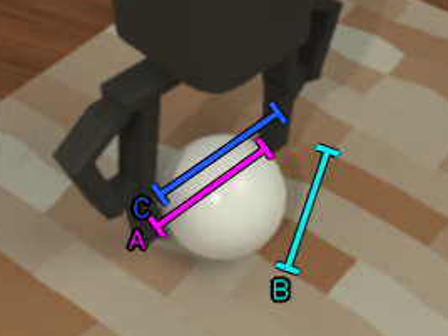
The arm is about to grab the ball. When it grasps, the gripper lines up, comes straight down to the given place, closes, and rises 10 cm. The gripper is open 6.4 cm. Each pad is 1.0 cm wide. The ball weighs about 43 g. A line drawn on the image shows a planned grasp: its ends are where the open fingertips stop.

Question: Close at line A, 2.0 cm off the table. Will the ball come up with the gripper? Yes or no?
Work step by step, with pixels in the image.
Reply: Open fingertips: (156, 226) and (265, 148)
Way in: clear.
The fingers overlap it by 3.1 cm from their tips.
Width at the pads: 4.9 cm
Once gripped, the pads press on it about 20° from head-on.
Weight: about 43 g
Center of mass: (222, 196), 1.1 cm horizontally from the middle of where it's gripped
The pads can hold that.
Answer: Yes
